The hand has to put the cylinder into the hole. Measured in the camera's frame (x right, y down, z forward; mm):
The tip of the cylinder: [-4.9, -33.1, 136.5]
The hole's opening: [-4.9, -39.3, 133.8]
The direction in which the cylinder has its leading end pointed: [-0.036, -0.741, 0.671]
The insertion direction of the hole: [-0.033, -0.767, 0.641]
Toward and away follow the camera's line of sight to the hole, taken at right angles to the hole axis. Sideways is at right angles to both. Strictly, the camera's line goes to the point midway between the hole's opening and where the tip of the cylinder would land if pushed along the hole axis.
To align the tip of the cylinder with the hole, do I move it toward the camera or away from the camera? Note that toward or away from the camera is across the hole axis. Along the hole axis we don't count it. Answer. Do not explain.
toward
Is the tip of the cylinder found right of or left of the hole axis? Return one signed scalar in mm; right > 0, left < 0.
0
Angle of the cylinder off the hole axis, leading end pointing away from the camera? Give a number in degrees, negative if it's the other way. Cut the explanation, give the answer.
2
